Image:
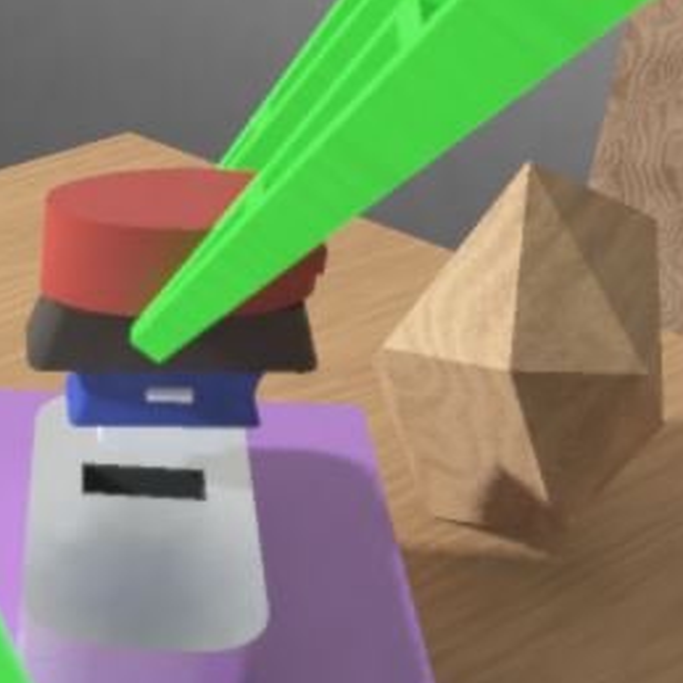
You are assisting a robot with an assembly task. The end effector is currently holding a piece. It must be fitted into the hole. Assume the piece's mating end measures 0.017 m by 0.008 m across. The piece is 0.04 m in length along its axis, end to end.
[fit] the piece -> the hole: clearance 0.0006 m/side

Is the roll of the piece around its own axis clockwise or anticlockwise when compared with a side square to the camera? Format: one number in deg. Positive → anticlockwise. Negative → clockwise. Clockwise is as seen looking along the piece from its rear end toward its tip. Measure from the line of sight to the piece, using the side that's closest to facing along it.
9
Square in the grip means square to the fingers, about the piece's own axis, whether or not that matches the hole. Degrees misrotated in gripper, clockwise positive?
-10°
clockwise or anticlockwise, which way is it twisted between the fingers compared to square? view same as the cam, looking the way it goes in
anticlockwise
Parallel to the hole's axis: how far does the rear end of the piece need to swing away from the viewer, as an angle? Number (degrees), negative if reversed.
8
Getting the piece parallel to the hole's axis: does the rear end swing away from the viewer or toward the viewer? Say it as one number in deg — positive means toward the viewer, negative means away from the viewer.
-8
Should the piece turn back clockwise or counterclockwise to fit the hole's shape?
clockwise
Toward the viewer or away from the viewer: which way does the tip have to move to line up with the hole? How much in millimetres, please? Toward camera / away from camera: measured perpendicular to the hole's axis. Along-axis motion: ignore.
Toward, 1 mm
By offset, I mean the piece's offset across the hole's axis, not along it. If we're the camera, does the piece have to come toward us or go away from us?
toward us
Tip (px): [156, 436]
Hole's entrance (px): [143, 481]
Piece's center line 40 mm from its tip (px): [186, 200]
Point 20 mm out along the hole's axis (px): [155, 363]
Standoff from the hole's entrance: 7 mm
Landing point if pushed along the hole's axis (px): [152, 477]
